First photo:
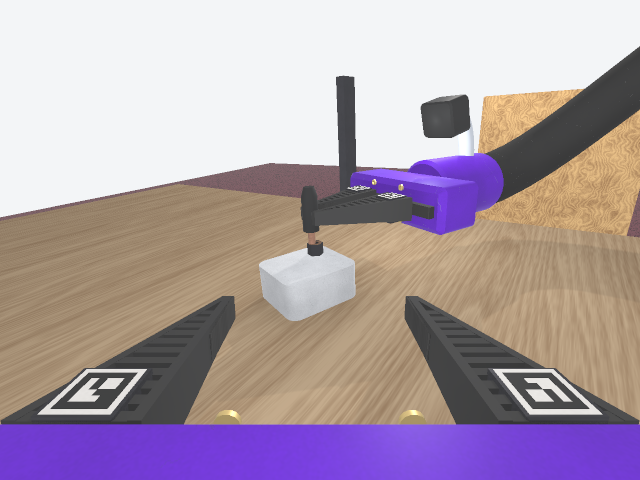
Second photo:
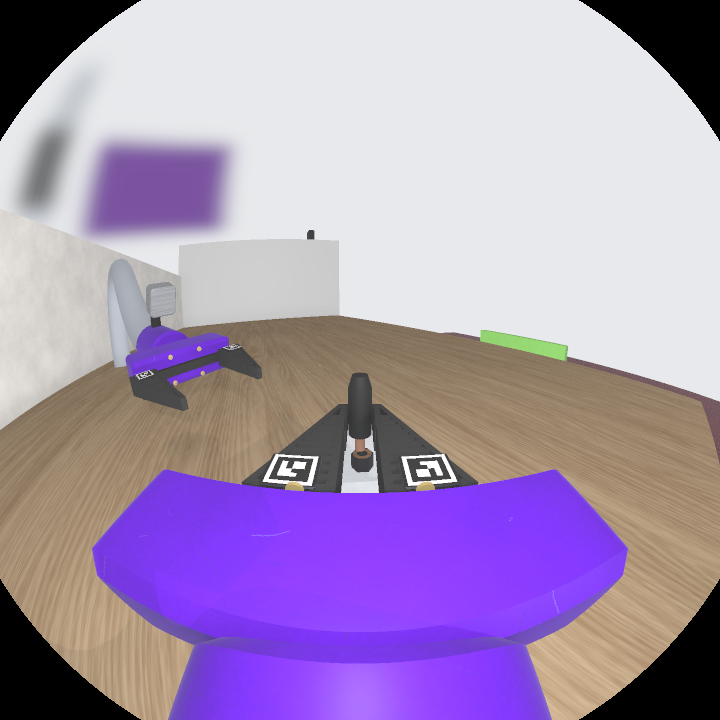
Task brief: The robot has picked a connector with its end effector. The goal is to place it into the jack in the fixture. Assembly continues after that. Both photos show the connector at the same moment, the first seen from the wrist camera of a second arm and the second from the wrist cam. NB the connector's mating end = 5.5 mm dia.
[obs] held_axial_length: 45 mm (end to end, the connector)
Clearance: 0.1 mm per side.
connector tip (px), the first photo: (312, 243)
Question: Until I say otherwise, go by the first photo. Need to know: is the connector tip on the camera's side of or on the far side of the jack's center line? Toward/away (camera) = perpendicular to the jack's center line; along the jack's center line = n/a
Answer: camera's side
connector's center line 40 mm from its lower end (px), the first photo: (308, 193)
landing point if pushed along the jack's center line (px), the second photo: (360, 450)
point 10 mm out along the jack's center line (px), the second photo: (362, 438)
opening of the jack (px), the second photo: (362, 453)
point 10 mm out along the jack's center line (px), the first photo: (314, 230)
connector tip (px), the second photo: (359, 450)
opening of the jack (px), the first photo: (314, 242)
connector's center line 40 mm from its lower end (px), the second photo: (359, 383)
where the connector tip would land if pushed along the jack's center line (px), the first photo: (312, 244)
